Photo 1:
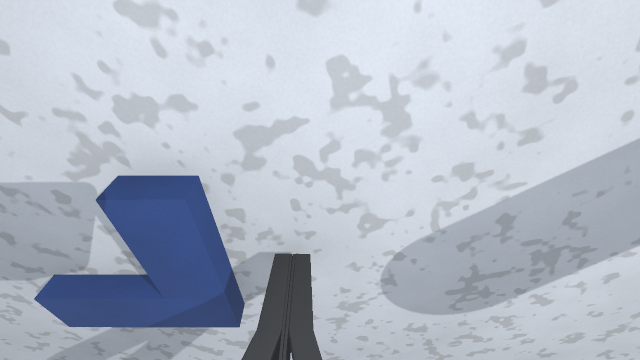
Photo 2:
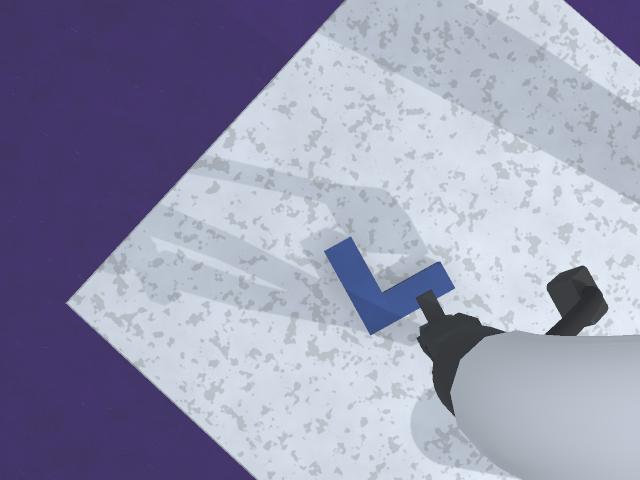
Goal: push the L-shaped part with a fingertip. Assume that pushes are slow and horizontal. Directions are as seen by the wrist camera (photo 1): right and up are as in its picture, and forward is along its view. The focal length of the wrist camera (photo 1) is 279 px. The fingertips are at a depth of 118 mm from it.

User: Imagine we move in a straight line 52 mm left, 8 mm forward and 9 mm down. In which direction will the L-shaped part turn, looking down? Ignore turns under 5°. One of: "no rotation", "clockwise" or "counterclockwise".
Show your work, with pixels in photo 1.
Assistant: The push goes from (293, 266) to (179, 281).
In photo 1, it goes mostly left.
The center of mass is at (159, 281).
The push's line passes through the center of mass.
Pushing left, through the center of mass, slides it with almost no turn.
Answer: no rotation

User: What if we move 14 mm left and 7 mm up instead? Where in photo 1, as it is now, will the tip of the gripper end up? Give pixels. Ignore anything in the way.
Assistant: (261, 250)
